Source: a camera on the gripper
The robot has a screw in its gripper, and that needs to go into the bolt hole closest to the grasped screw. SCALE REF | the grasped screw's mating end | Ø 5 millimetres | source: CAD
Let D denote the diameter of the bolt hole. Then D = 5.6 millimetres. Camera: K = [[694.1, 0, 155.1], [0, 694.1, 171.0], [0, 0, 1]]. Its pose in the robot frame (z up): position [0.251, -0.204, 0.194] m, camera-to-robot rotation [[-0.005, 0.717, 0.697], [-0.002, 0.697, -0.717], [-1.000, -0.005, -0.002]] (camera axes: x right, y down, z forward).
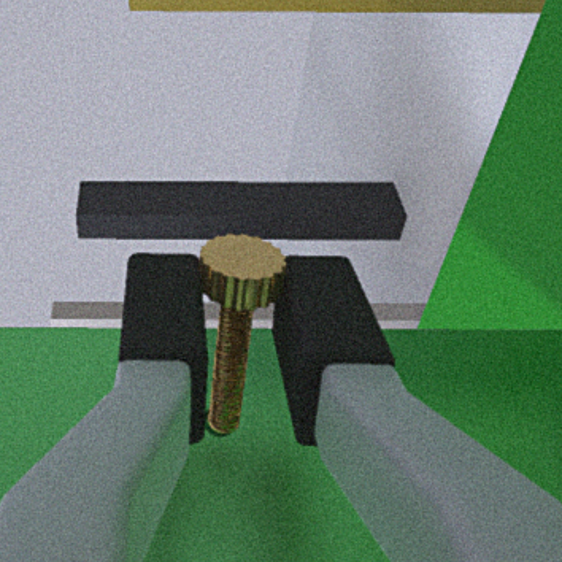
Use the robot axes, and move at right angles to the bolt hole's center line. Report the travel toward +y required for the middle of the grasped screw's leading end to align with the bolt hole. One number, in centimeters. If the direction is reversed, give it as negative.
-0.34
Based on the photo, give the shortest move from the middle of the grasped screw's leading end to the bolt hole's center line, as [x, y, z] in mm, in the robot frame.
[0.0, -3.4, 0.1]
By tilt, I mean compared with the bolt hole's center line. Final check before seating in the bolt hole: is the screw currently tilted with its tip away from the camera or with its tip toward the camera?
It is tilted with its tip 19.7° toward the camera.
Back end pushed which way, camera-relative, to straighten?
Toward the camera.
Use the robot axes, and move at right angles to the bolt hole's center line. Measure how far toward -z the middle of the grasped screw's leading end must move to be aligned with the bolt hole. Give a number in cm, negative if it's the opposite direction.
-0.01
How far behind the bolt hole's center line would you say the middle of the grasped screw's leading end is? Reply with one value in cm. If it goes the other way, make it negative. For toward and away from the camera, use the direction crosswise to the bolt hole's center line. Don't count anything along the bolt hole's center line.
-0.33
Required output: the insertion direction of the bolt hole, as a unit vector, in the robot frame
[1.00, 0.00, 0.00]
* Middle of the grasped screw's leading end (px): (223, 422)
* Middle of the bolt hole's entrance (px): (219, 420)
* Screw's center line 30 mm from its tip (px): (242, 259)
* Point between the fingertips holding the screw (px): (236, 295)
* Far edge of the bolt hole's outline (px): (221, 405)
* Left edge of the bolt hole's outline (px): (202, 417)
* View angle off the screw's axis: 46.2°
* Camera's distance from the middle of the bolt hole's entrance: 12.4 cm
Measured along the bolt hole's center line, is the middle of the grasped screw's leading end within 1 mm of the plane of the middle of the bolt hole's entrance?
No
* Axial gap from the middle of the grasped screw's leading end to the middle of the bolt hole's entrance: 0.63 cm
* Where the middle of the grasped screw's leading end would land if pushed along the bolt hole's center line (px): (221, 440)
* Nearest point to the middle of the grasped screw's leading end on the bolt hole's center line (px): (221, 402)
